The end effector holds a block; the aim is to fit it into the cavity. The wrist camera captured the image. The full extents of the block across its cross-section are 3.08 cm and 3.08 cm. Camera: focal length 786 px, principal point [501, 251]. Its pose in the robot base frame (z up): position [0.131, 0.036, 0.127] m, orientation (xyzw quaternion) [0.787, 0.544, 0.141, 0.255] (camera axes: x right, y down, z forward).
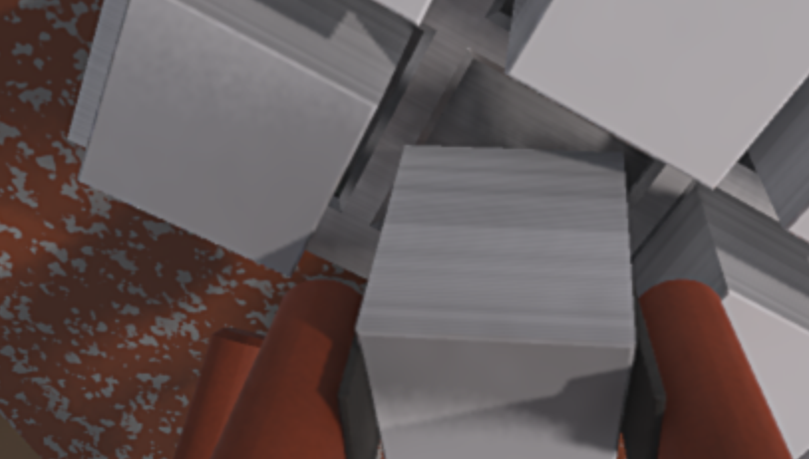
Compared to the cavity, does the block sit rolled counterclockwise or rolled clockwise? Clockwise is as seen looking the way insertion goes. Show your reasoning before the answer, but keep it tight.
Across its leading end, its midline runs from [417, 223] to [610, 231]
Matched to the cavity, that would run from [426, 187] to [595, 264]
So it's rolled about 29° counterclockwise
Answer: counterclockwise
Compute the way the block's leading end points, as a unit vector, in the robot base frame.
[-0.16, 0.08, -0.98]
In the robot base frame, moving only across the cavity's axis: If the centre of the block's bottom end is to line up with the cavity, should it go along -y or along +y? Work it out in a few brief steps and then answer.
Move right ≈ -0.4 mm, along [0.43, 0.90, 0.00]
Move farther from the camera ≈ 1.0 mm, along [0.90, -0.43, 0.00]
y: -0.4 × 0.9 + 1.0 × -0.43 = -0.8 mm
Answer: -y
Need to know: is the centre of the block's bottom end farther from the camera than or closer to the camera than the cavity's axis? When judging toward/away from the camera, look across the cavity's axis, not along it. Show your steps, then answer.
Leading end at [513, 227], cavity at [513, 194]
Gap along the axis ≈ 12.0 mm
Pushed straight in, it lands at [516, 189]
Its miss has a component of 5.1 px closer to the camera
Scale that way ≈ 5.2 px/mm
Offset = 5.1 / 5.2 = 1.0 mm
Answer: closer
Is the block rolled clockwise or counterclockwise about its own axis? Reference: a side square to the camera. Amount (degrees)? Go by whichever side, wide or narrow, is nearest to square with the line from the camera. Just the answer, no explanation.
counterclockwise, 4°
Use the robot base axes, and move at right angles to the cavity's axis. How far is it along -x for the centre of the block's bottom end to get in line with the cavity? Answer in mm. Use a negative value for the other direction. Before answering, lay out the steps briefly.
Move right ≈ -0.4 mm, along [0.43, 0.90, 0.00]
Move farther from the camera ≈ 1.0 mm, along [0.90, -0.43, 0.00]
x: -0.4 × 0.43 + 1.0 × 0.9 = 0.7 mm
Answer: -0.7
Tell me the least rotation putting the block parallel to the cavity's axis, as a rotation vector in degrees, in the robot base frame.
[-5, -9, 0]
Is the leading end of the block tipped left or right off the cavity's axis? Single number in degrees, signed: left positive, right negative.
0
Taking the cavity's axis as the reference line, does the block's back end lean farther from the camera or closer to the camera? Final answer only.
farther
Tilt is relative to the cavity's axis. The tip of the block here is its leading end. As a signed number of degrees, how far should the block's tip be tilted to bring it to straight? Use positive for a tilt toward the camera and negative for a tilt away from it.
-10°
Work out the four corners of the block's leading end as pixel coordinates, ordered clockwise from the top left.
[408, 146], [619, 152], [603, 297], [425, 289]
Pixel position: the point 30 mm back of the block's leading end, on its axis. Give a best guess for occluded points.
[499, 386]
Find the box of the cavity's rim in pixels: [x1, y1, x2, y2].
[380, 61, 656, 304]
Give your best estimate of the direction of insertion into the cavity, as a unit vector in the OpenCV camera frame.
[0.06, -0.55, 0.83]
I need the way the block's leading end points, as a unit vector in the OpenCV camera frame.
[0.07, -0.70, 0.71]
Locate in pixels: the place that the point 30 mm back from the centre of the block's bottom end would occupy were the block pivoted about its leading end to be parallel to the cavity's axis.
[503, 356]
